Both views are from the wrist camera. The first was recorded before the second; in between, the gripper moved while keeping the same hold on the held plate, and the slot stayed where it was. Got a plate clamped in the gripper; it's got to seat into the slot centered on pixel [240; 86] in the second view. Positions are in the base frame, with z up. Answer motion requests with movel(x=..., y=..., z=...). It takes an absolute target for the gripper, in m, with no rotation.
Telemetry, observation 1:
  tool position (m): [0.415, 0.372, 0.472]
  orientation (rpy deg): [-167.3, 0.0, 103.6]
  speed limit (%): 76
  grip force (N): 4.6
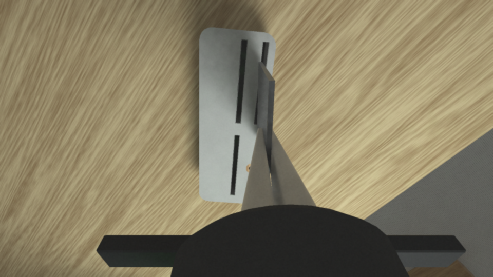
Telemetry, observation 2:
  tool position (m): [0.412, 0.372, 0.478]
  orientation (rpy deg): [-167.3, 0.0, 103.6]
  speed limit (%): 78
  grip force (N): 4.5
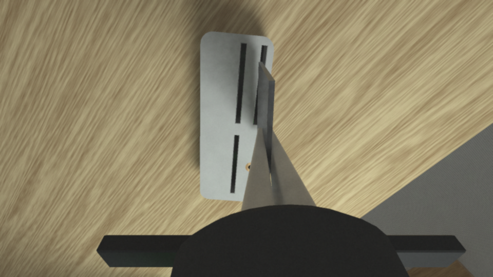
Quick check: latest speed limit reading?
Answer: 78%

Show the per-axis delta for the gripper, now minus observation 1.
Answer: [-0.003, 0.000, 0.006]
